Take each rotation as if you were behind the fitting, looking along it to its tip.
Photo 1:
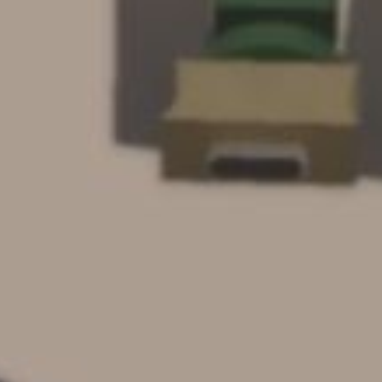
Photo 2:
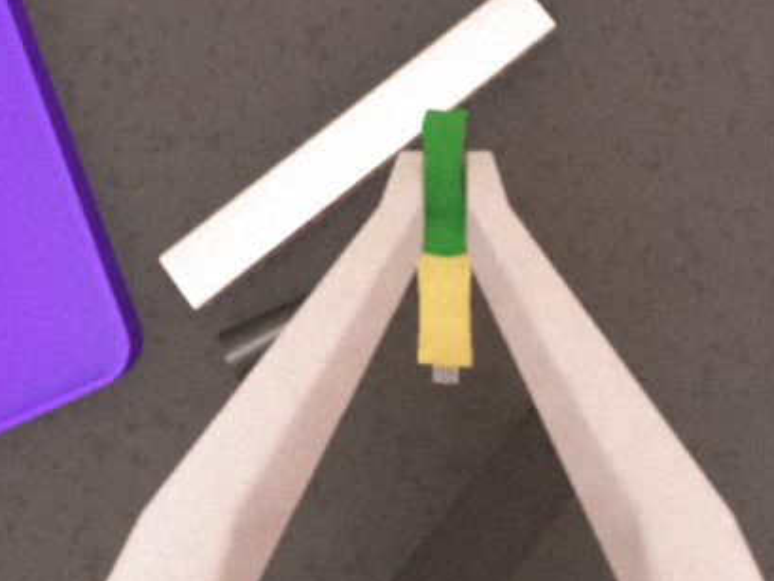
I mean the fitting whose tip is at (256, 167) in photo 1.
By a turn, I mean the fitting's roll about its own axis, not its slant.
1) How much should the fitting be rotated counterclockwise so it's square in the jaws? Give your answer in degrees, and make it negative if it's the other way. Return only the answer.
6
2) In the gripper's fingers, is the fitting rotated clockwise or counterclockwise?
Clockwise
